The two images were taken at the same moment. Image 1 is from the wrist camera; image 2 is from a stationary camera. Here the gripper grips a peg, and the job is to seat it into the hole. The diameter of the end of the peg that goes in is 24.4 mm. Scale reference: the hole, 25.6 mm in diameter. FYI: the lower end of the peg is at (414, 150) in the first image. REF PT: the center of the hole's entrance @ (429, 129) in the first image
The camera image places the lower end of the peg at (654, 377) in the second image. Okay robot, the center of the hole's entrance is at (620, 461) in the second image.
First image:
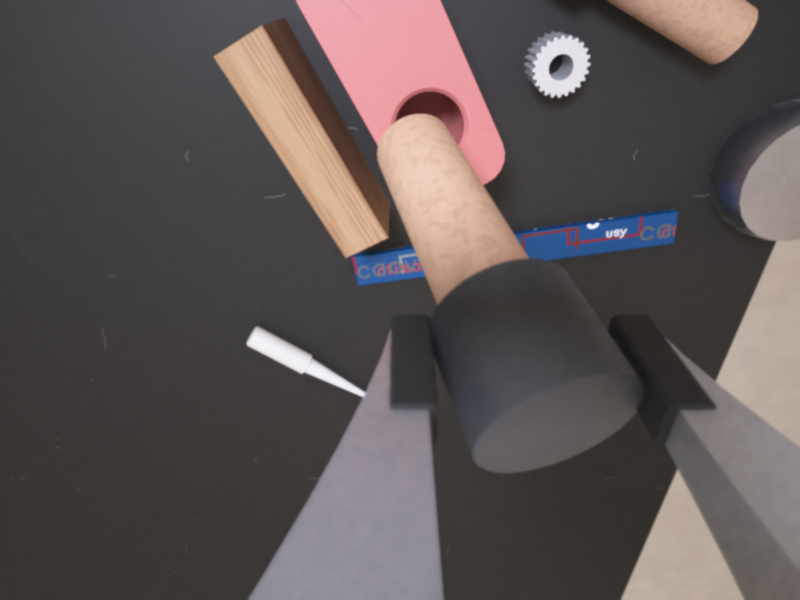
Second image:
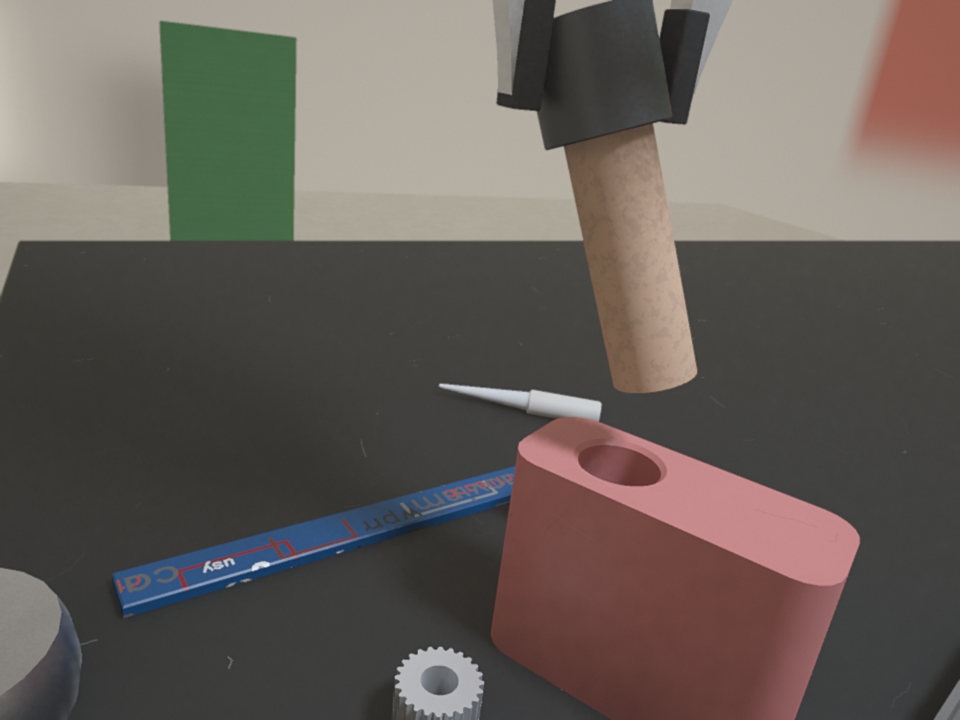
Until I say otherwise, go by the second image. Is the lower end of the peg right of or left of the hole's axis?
right
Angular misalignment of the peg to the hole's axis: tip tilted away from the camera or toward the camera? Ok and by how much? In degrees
toward, 1°
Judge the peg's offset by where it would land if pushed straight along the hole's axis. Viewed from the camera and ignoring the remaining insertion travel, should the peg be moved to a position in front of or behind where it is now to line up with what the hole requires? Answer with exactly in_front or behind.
in_front
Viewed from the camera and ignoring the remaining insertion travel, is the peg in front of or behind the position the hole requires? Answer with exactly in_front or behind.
behind
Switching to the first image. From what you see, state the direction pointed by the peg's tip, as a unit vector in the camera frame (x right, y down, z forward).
[-0.26, -0.72, 0.65]
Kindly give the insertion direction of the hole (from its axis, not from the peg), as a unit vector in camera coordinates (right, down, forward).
[0.00, -0.54, 0.84]
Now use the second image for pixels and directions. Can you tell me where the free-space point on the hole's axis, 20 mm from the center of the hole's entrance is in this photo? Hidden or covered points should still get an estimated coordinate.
(632, 402)
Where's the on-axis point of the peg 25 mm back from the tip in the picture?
(638, 296)
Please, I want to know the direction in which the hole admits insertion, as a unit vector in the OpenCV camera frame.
[-0.11, 0.92, 0.37]
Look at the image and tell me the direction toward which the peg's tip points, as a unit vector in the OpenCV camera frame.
[0.24, 0.94, 0.25]
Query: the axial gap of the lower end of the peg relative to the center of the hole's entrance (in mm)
27.8 mm
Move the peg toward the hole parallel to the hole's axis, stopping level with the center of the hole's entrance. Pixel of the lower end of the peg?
(636, 459)
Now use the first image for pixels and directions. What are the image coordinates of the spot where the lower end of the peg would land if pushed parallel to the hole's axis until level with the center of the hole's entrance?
(412, 128)
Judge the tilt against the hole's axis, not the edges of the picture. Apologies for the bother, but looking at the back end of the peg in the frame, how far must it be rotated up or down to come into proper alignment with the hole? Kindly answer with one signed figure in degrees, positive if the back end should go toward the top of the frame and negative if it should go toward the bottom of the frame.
+15°
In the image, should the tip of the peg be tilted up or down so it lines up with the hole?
down
